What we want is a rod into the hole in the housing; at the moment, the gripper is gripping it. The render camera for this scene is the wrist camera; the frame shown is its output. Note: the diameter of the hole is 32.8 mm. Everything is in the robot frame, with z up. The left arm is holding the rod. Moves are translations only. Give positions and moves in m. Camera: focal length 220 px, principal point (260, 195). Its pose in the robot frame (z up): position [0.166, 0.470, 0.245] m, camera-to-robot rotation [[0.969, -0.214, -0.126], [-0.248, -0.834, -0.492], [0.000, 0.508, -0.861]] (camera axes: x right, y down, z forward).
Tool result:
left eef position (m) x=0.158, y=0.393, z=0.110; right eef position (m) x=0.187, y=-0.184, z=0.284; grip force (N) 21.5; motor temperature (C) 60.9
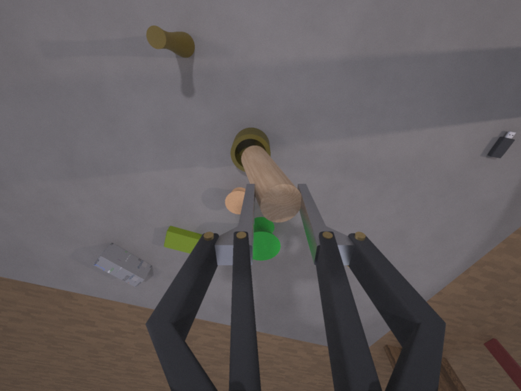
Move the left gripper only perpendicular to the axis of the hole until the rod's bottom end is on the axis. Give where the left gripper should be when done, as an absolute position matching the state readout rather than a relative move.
x=0.155, y=0.397, z=0.110
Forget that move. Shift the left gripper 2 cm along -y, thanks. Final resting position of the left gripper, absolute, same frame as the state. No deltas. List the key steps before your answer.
Now at x=0.158, y=0.393, z=0.110
Move by x=0.000, y=-0.020, z=0.000
x: 0.158 + 0.000 = 0.158
y: 0.393 - 0.020 = 0.373
z: 0.110 + 0.000 = 0.110
Answer: x=0.158, y=0.373, z=0.110
